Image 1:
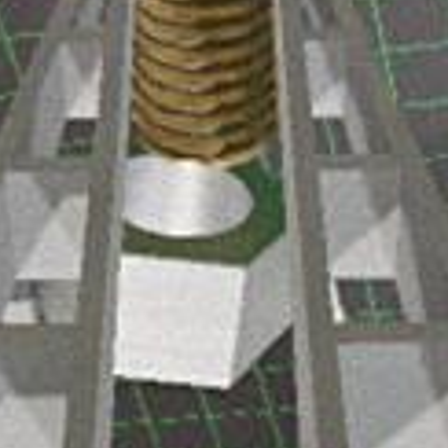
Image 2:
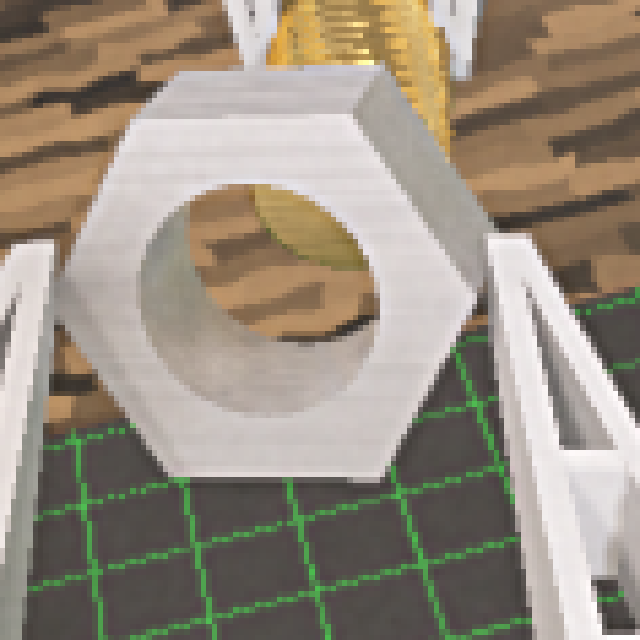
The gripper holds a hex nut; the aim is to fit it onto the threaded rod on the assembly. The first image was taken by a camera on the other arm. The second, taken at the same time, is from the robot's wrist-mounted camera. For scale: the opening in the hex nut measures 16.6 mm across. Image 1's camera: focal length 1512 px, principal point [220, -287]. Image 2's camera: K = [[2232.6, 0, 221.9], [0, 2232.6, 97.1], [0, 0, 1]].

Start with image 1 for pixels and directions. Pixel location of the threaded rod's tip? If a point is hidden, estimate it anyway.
[205, 125]
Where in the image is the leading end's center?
[175, 193]
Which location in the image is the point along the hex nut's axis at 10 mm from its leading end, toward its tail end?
[164, 276]
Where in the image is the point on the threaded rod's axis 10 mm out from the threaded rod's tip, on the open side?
[205, 202]
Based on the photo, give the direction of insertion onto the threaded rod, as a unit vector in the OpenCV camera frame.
[0.00, -0.93, -0.36]
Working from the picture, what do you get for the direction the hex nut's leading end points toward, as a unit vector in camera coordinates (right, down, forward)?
[0.13, -0.97, -0.20]
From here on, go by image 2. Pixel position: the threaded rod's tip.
[346, 182]
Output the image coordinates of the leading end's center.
[297, 236]
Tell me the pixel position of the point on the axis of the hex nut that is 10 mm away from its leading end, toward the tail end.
[268, 283]
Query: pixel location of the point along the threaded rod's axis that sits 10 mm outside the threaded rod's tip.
[340, 243]
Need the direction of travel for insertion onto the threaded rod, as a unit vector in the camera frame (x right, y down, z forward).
[0.09, -0.41, 0.91]
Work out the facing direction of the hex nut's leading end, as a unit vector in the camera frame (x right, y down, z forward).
[0.23, -0.26, 0.94]
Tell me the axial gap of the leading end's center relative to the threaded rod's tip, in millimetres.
8.7 mm
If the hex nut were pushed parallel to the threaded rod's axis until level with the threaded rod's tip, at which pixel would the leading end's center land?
[305, 183]
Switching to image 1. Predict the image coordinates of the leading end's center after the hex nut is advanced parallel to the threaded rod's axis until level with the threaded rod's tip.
[175, 126]
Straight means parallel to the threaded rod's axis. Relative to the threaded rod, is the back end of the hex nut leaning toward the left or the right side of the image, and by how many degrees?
Toward the left side, 7 degrees
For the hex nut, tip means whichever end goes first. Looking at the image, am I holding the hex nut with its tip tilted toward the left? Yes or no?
No
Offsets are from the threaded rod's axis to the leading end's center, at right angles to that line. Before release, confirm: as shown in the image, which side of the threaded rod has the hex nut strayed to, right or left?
Left
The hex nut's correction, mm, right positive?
3.2 mm
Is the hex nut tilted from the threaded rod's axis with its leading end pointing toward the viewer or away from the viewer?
away
